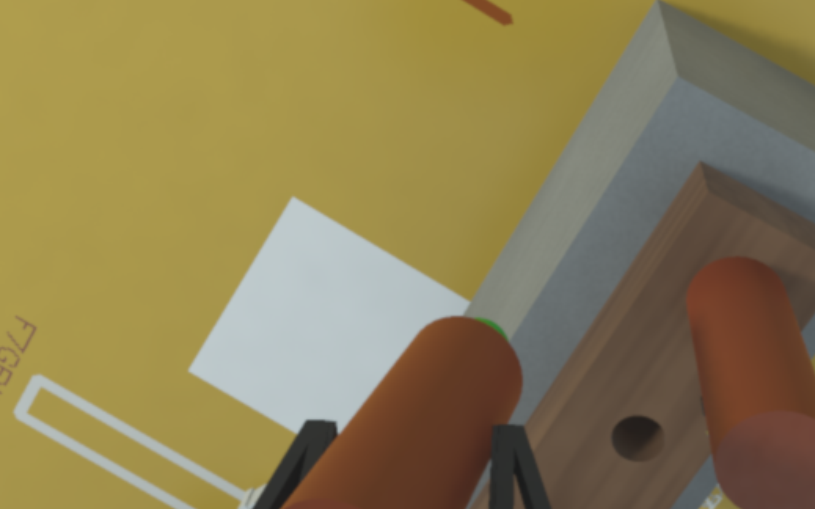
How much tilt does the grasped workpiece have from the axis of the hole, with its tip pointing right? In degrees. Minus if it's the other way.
+10

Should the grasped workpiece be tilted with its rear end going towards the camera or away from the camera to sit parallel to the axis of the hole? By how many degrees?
5° away

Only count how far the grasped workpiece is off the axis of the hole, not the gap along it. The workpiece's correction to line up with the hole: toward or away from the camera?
Away

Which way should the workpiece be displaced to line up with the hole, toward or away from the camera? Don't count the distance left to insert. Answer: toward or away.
away
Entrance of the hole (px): [638, 438]
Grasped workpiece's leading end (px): [481, 344]
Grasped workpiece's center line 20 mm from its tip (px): [428, 429]
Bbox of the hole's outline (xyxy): [611, 415, 665, 461]
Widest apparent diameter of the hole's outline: 55 px
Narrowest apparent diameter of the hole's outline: 46 px
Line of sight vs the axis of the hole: 36°
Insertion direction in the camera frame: [0.10, -0.27, 0.96]
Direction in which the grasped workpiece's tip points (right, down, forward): [0.27, -0.17, 0.95]

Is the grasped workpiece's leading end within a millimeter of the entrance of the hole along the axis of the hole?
No
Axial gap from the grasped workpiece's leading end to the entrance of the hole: 23.9 mm
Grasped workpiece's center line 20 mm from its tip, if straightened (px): [462, 449]
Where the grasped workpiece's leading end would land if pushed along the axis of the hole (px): [498, 254]
